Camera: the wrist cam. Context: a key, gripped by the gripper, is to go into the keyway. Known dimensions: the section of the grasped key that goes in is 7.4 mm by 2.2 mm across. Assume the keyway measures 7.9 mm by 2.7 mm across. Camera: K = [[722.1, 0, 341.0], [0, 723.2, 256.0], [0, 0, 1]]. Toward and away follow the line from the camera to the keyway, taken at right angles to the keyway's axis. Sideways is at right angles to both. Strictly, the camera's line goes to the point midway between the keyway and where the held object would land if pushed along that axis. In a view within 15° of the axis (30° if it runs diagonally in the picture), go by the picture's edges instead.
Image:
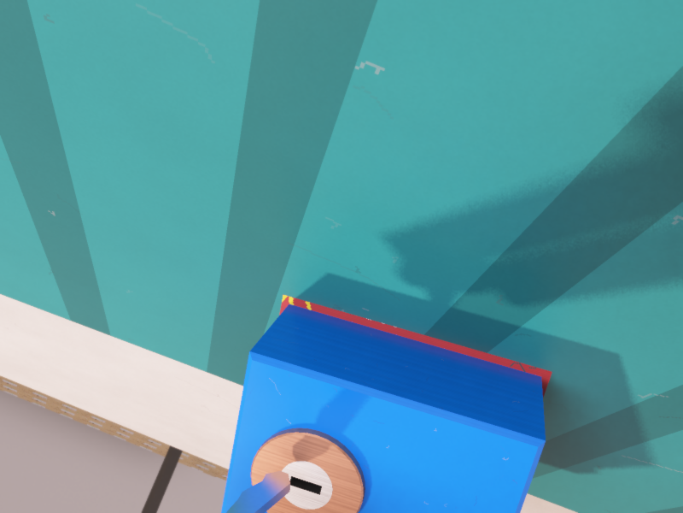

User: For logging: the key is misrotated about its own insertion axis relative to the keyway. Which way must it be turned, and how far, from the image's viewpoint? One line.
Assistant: clockwise 10 degrees

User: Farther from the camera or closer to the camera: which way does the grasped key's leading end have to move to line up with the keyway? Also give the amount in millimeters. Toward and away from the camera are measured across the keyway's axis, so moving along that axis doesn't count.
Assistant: Farther, 2.4 mm

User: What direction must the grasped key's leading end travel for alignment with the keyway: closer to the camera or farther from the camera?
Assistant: Farther

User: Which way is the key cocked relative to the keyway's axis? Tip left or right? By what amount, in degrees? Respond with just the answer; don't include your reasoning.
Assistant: Right, 17°
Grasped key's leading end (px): (284, 476)
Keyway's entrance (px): (305, 485)
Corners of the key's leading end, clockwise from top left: (280, 470), (288, 473), (287, 481), (280, 478)
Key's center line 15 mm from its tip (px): (245, 507)
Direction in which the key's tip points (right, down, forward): [0.50, -0.20, 0.84]
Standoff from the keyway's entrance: 3.8 mm
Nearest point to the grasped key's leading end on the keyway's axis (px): (301, 494)
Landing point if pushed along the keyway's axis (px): (288, 467)
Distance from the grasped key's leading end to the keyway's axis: 6.0 mm
